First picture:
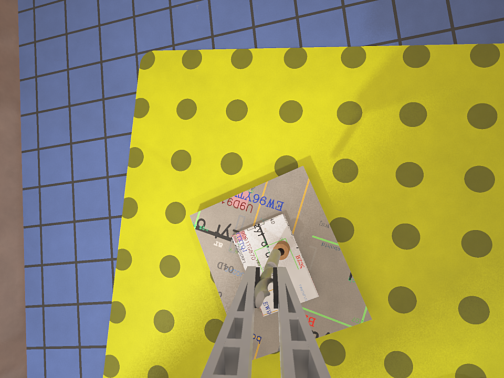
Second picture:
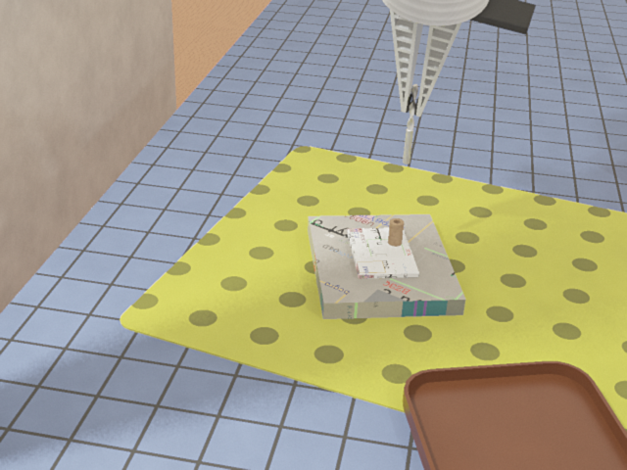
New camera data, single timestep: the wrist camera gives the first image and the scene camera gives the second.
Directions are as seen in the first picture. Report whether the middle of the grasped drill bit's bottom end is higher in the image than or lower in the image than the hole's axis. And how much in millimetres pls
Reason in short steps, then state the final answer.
Leading end at [275, 253], hole at [280, 251]
Gap along the axis ≈ 47.5 mm
Pushed straight in, it lands at [282, 242]
Its miss has a component of 9.1 px up in the image
Scale that way ≈ 1.46 px/mm
Offset = 9.1 / 1.46 = 6.2 mm
Answer: higher, 6.2 mm

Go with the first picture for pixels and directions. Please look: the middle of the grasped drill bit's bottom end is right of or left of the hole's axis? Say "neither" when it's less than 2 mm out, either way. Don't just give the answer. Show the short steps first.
Leading end at [275, 253], hole at [280, 251]
Gap along the axis ≈ 47.5 mm
Pushed straight in, it lands at [282, 242]
Its miss has a component of 2.2 px right
Scale that way ≈ 1.44 px/mm
Offset = 2.2 / 1.44 = 1.5 mm
Answer: neither

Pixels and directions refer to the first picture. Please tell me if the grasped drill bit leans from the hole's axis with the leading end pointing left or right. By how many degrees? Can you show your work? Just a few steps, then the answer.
Leading end at [275, 253]
50 mm back along its center line: [264, 285]
If it were straight, that would be at [261, 276]
The difference has a component of 3.5 px right
At about 2.88 px/mm, that's 3.5 / 2.88 = 1.2 mm
Its back end leans asin(1.2 / 50) = 1° that way, so its leading end points left
Answer: left, 1°
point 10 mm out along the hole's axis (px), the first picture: [279, 254]
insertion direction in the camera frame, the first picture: [0.19, 0.07, 0.98]
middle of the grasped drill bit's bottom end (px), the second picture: [406, 162]
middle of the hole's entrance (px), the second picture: [396, 221]
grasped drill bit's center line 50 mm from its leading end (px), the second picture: [413, 101]
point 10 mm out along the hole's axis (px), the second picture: [397, 210]
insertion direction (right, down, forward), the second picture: [-0.04, 0.86, 0.51]
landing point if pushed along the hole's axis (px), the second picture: [400, 218]
